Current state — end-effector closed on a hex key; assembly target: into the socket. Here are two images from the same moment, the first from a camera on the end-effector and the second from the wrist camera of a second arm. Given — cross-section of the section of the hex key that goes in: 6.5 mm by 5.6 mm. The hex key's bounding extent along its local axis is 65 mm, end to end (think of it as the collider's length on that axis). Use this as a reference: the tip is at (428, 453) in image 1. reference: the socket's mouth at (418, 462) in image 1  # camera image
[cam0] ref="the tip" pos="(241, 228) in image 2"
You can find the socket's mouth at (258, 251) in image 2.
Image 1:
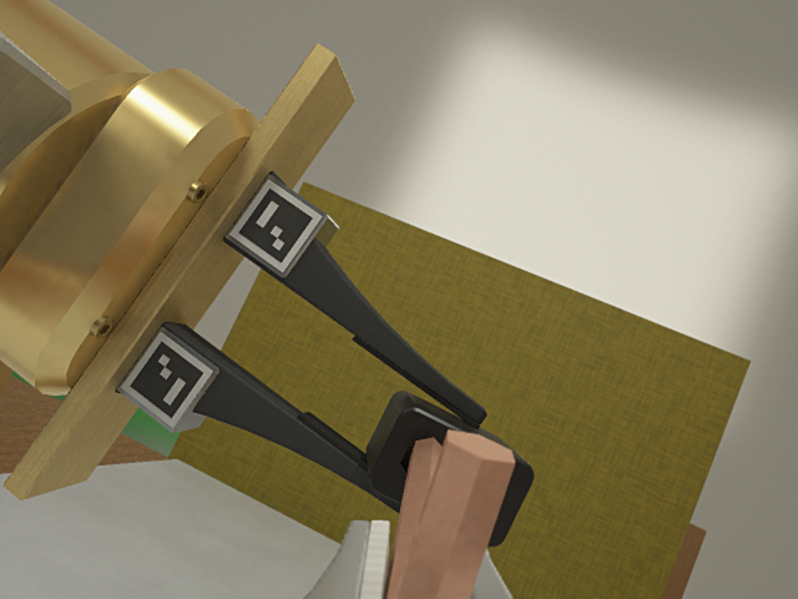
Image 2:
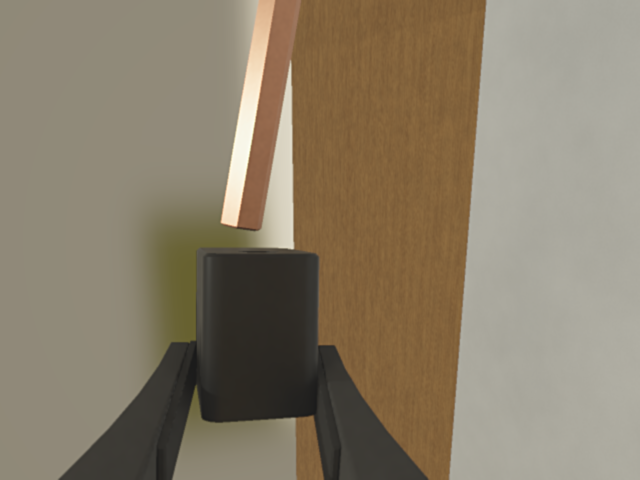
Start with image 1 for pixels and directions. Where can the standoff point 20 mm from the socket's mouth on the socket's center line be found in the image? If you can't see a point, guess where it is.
(431, 492)
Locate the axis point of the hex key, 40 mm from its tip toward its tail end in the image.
(416, 559)
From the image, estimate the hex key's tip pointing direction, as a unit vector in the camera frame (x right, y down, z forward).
[0.08, -0.08, 0.99]
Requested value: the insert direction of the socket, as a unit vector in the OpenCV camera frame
[-0.07, 0.01, 1.00]
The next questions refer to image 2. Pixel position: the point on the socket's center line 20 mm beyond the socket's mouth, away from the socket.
(260, 123)
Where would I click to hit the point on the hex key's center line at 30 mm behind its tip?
(274, 33)
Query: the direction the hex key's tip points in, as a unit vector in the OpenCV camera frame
[-0.18, 0.98, 0.07]
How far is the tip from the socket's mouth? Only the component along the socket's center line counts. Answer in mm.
3.6 mm
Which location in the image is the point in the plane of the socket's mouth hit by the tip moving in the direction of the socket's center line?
(241, 251)
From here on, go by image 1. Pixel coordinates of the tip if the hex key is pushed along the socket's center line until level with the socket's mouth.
(425, 449)
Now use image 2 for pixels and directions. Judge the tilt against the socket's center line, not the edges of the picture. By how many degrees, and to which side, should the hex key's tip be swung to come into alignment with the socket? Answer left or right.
9 degrees, right
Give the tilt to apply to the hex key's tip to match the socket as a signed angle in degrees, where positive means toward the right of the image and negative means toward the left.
+9°
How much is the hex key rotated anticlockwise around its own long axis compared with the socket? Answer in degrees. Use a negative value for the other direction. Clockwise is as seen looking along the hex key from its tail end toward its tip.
+10
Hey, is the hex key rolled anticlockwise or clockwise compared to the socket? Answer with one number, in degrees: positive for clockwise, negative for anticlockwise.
-10
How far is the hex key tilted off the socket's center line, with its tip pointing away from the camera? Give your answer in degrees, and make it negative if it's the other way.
+4
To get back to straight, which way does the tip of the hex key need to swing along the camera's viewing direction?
Toward the camera
